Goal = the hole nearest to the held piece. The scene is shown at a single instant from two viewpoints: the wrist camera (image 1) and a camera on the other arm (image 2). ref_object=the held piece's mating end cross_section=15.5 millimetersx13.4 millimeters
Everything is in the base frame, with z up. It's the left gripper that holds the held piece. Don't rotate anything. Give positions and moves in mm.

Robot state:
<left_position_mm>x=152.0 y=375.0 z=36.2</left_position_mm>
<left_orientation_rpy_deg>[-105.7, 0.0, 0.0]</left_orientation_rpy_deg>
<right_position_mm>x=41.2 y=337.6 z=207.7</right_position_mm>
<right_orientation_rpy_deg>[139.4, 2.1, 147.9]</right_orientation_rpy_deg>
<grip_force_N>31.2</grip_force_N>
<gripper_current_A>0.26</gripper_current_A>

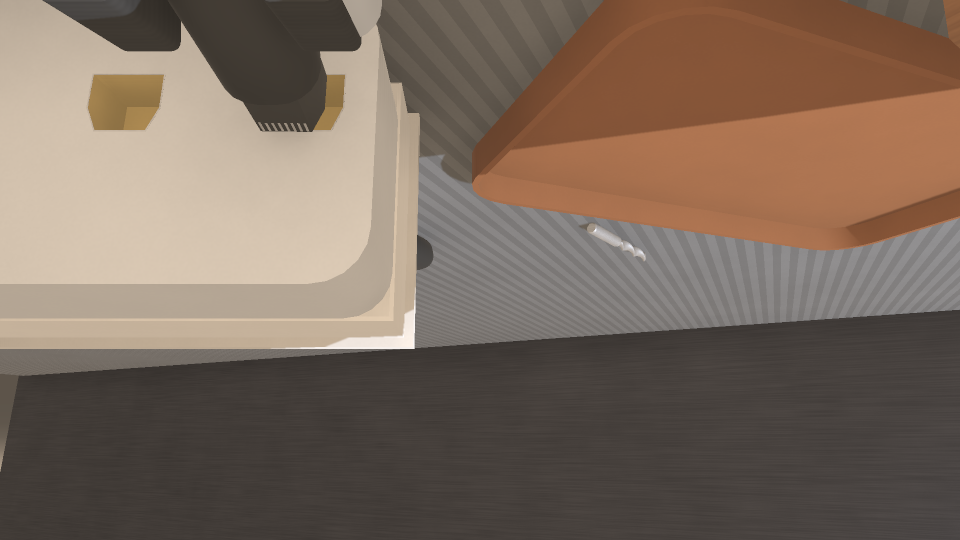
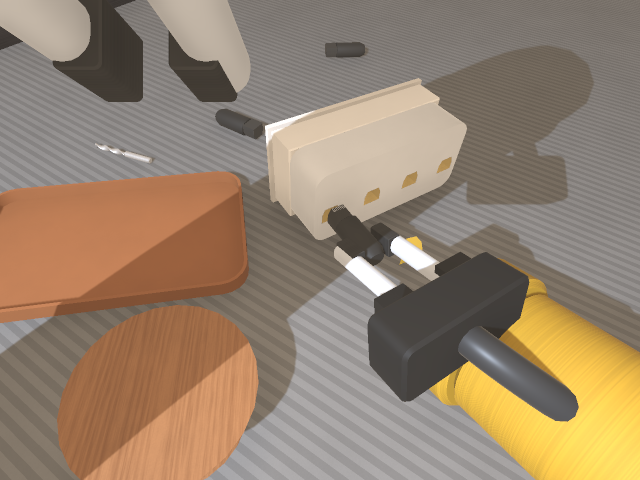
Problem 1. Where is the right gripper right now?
x=41.2 y=337.6 z=207.7
